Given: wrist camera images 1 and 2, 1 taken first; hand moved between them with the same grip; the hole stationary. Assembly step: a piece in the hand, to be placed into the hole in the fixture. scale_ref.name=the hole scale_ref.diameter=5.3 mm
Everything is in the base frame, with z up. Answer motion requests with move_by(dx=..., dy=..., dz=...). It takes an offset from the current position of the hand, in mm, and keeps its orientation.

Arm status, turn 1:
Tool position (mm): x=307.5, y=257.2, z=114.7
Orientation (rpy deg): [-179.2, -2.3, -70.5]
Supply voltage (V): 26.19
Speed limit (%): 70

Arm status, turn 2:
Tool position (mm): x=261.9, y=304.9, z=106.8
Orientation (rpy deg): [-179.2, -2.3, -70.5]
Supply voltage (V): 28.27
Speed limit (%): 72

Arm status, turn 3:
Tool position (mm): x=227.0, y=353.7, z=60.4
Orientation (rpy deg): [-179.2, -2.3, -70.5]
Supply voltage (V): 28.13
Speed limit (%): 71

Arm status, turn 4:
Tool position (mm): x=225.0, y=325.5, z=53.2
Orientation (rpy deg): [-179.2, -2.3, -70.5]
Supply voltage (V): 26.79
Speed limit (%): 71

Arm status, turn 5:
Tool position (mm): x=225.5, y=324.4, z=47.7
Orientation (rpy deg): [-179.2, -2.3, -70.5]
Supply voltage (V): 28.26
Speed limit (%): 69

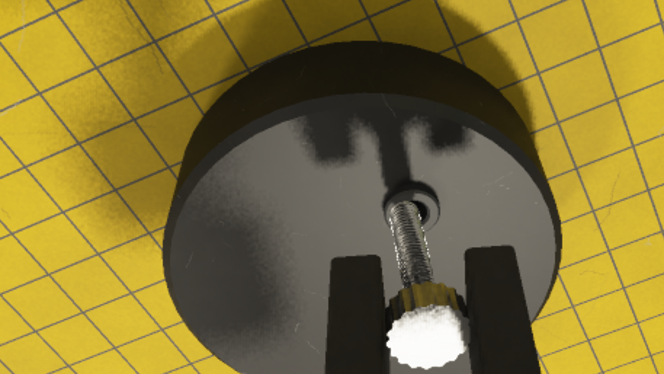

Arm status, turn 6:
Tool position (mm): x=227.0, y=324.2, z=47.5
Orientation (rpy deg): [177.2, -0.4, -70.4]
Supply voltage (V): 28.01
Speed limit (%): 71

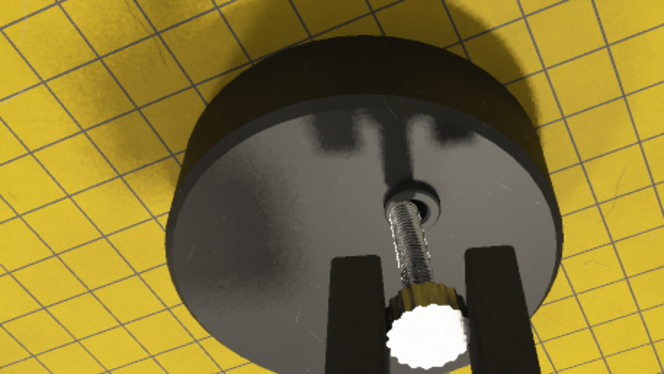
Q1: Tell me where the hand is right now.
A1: x=227.0, y=324.2, z=47.5

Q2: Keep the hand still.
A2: move_by(dx=0.0, dy=0.0, dz=0.0)
